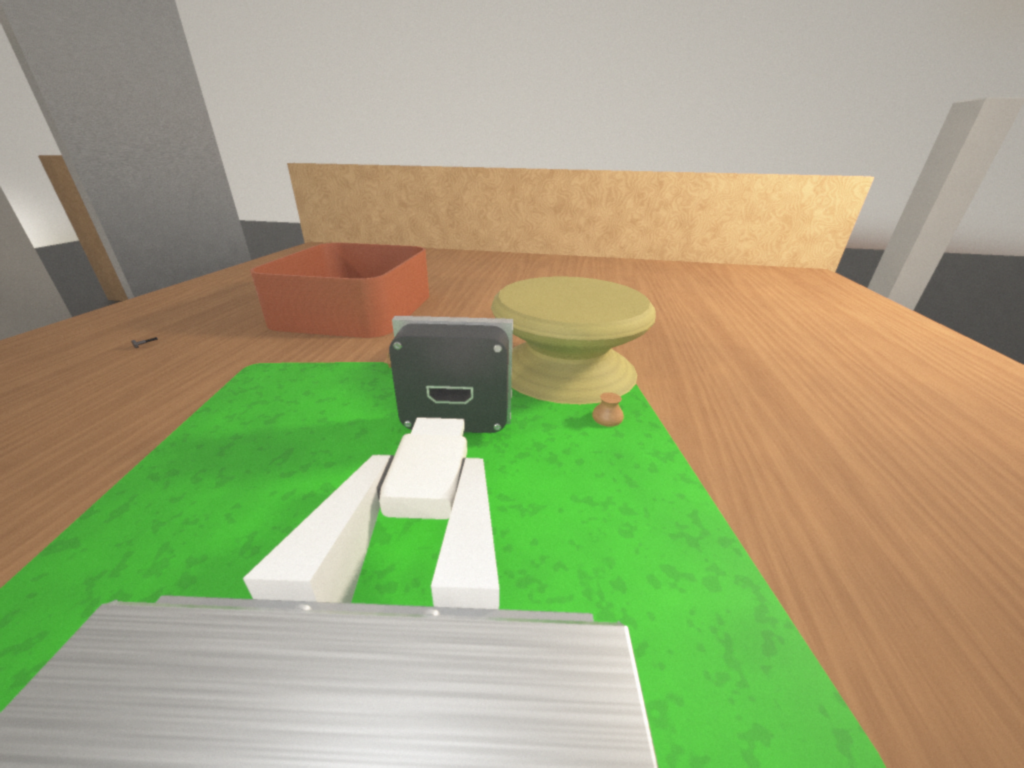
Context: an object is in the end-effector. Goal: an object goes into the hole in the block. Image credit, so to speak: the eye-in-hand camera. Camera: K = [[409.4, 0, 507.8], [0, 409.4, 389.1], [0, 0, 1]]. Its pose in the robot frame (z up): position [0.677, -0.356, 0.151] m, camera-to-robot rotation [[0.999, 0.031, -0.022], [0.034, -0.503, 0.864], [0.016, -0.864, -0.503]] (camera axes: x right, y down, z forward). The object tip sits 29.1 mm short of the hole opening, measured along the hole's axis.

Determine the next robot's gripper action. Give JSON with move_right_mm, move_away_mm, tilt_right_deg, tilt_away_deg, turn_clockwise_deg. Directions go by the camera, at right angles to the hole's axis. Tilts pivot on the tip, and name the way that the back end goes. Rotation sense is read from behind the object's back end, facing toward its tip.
{"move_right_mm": 0.0, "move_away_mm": -0.2, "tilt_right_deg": 0, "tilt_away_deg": 0, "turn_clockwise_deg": 0}
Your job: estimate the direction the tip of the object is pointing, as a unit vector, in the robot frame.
[0.00, 1.00, 0.00]
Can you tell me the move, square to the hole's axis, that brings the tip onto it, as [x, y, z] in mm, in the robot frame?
[0.0, 0.0, 0.2]
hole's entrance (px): [450, 395]
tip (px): [441, 425]
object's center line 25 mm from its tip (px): [431, 457]
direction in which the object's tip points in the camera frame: [0.04, -0.50, 0.86]
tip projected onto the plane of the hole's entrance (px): [450, 395]
